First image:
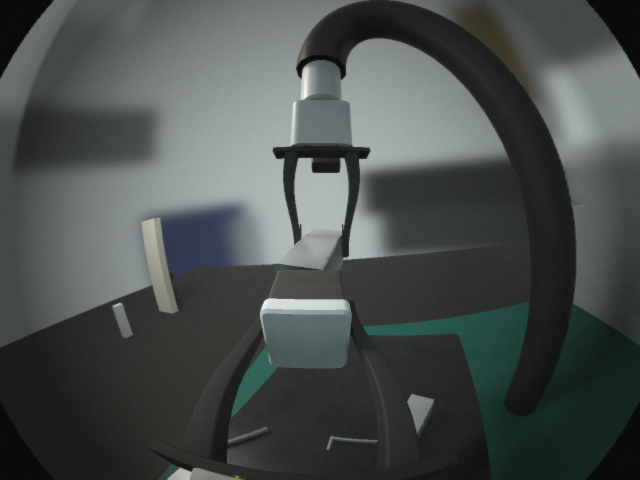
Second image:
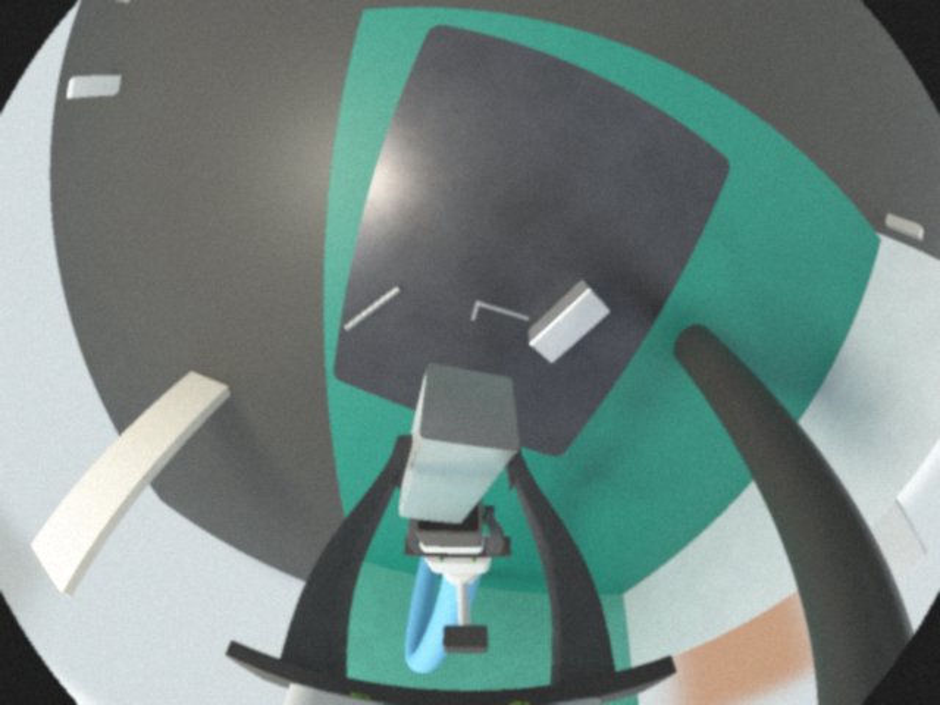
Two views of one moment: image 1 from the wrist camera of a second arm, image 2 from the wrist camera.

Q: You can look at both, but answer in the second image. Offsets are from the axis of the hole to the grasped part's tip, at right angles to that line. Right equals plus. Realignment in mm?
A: 9 mm

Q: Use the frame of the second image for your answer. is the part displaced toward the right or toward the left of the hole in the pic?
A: toward the left

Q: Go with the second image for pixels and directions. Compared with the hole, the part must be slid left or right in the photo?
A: Right

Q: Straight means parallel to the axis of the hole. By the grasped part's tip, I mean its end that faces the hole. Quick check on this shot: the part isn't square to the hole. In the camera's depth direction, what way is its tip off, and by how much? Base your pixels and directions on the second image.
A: Away from the camera, 5°

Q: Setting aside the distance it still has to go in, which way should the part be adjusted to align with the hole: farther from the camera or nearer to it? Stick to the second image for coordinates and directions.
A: Nearer

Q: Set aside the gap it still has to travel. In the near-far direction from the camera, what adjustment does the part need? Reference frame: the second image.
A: Move it nearer the camera.

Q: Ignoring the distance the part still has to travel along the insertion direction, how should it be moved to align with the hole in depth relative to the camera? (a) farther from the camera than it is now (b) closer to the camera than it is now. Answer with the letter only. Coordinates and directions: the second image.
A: b

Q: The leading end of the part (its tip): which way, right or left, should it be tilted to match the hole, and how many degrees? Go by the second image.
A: Right, 15°

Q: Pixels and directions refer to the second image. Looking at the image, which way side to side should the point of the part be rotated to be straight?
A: Right
